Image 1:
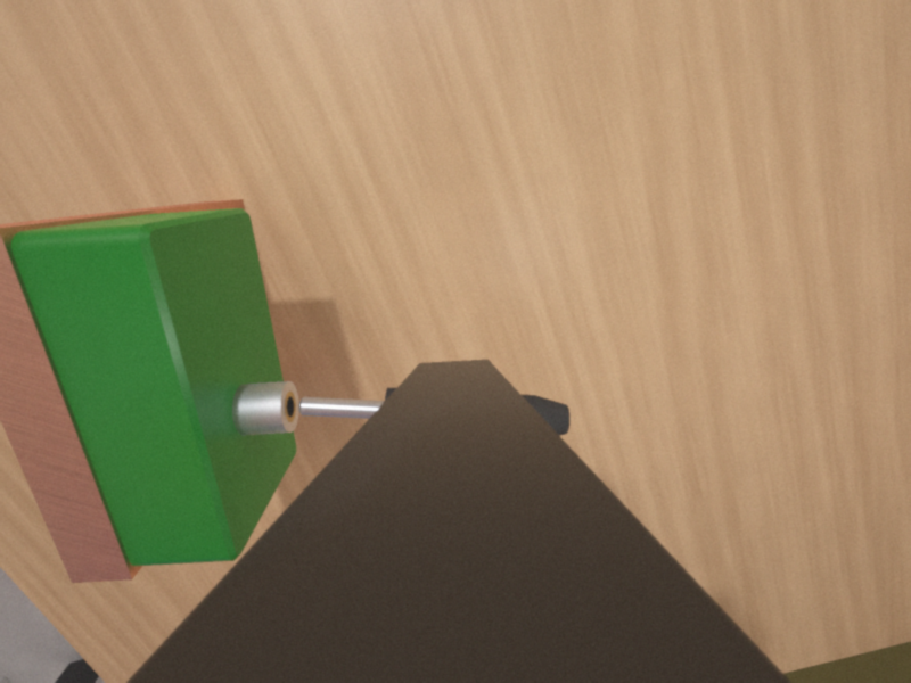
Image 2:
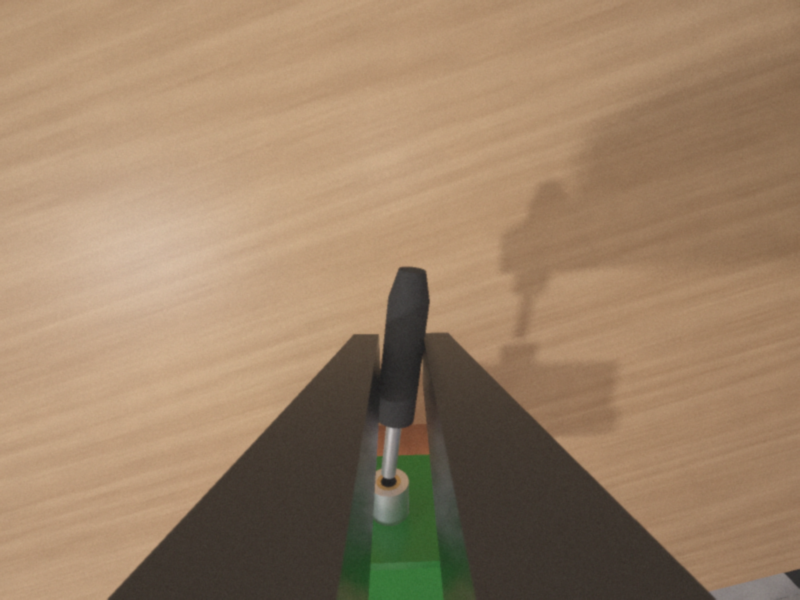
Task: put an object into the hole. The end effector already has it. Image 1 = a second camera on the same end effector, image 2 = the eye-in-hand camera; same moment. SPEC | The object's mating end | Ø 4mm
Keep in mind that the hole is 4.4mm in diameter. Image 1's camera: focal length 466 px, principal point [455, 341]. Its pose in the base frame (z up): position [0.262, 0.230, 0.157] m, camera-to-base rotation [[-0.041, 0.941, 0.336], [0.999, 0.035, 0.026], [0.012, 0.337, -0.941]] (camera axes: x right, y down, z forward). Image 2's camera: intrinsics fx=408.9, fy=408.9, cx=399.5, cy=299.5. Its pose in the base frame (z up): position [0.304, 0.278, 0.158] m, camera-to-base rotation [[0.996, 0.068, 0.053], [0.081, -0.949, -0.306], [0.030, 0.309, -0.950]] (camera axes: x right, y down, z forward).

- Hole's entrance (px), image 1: [290, 406]
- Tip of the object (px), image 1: [300, 406]
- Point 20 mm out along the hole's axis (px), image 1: [384, 401]
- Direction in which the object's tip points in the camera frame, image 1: [-1.00, -0.06, -0.04]
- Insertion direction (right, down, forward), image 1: [-1.00, 0.06, 0.01]
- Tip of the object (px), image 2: [388, 474]
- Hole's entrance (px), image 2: [388, 481]
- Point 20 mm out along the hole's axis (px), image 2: [386, 417]
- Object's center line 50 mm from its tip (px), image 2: [409, 298]
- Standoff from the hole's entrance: 2.3 mm
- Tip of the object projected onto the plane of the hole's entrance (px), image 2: [388, 481]
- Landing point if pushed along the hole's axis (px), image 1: [290, 406]

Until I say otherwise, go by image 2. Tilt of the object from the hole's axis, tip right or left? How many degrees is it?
Left, 7°

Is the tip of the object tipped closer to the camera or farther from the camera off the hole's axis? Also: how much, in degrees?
0°

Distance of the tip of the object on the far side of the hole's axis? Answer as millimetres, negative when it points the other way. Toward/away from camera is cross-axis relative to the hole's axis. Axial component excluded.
-0.1
